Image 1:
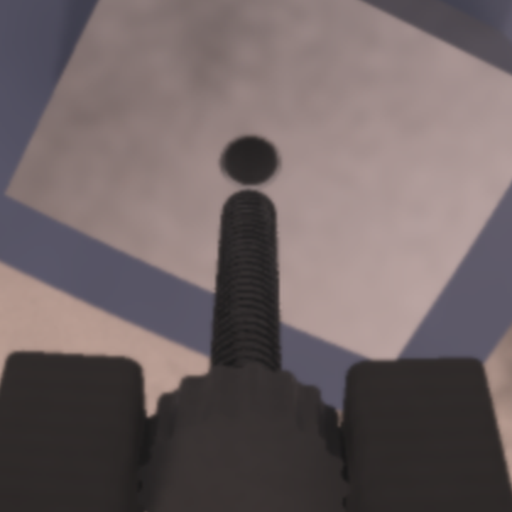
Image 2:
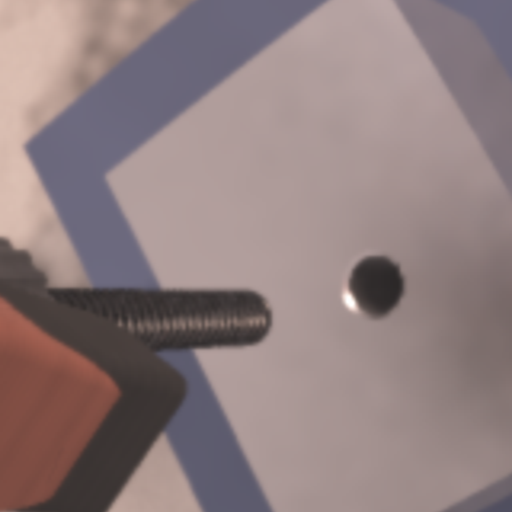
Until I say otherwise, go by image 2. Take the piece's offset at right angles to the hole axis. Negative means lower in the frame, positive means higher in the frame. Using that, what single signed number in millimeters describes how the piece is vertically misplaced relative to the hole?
-2.7 mm
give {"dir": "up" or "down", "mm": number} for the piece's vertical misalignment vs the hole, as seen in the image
{"dir": "down", "mm": 2.7}
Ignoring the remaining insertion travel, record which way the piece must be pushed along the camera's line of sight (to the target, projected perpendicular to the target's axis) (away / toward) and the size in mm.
Toward, 1.5 mm
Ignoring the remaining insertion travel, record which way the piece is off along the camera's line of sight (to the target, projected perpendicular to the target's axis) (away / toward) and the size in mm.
Away, 1.5 mm
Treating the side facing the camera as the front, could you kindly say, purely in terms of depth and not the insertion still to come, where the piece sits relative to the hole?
Behind it
